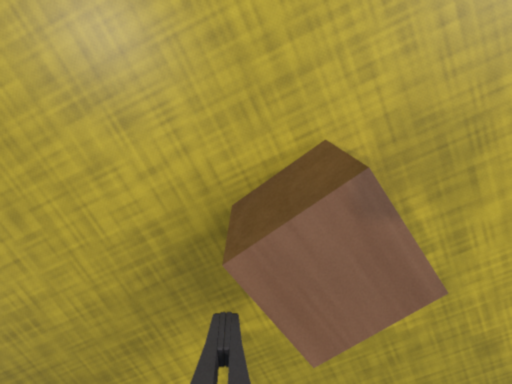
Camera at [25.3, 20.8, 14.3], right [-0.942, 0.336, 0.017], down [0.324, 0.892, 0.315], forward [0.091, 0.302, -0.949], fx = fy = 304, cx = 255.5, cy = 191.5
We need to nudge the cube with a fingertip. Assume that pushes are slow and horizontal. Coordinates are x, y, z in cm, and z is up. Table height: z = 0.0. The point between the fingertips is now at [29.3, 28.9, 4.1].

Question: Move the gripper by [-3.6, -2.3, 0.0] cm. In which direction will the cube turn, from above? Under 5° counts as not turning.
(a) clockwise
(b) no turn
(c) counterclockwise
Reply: a
